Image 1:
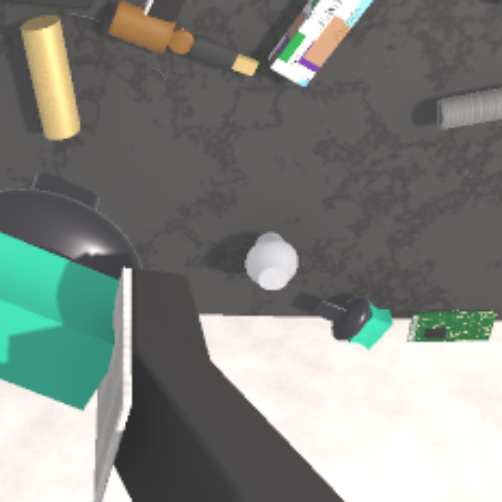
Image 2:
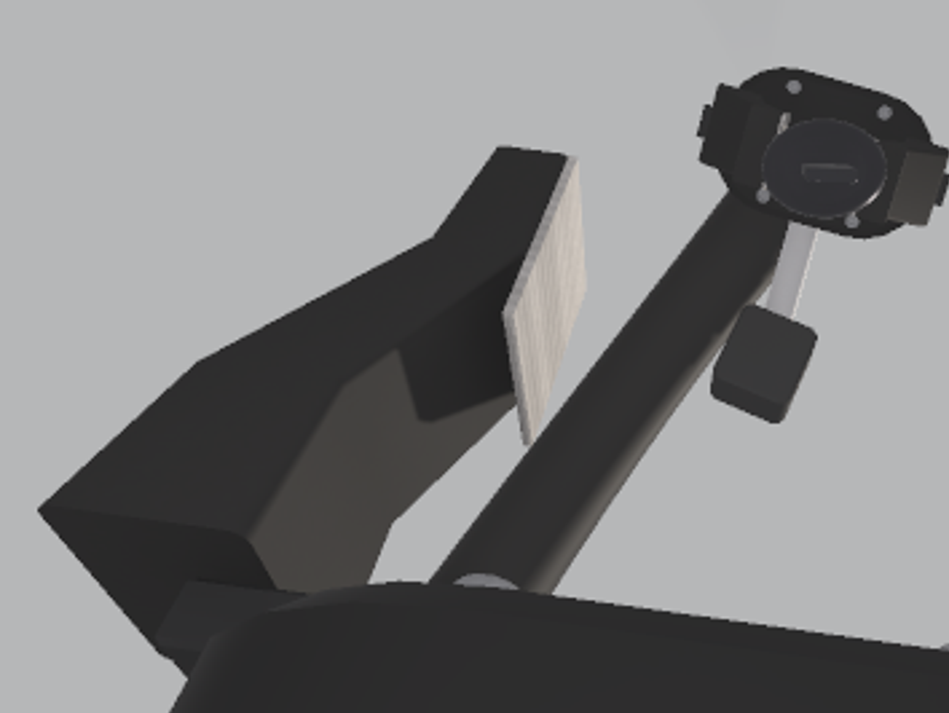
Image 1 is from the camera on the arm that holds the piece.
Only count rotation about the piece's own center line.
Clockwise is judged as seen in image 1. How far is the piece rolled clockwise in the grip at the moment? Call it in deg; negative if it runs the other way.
14
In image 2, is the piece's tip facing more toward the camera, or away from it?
toward
